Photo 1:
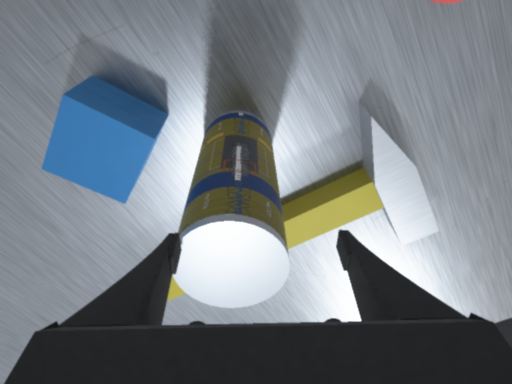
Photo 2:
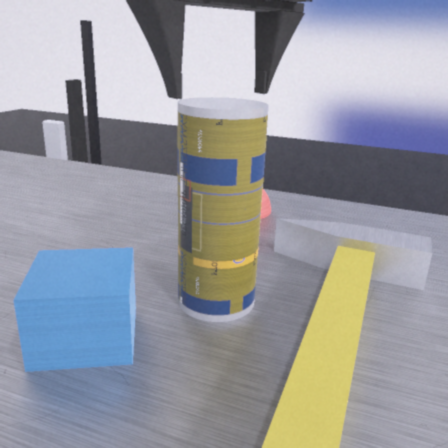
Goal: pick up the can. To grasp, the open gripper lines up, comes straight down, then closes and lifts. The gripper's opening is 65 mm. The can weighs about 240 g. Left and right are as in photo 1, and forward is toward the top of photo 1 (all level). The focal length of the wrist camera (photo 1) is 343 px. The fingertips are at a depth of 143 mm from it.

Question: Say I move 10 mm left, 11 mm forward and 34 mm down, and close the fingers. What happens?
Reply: It slips out as the fingers close.

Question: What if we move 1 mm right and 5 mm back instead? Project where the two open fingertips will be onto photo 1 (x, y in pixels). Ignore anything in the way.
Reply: [185, 249] and [338, 247]

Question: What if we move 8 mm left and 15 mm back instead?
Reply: [166, 266] and [314, 264]

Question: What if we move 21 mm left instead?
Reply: [130, 241] and [287, 238]

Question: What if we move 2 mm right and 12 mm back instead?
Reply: [187, 261] and [337, 258]
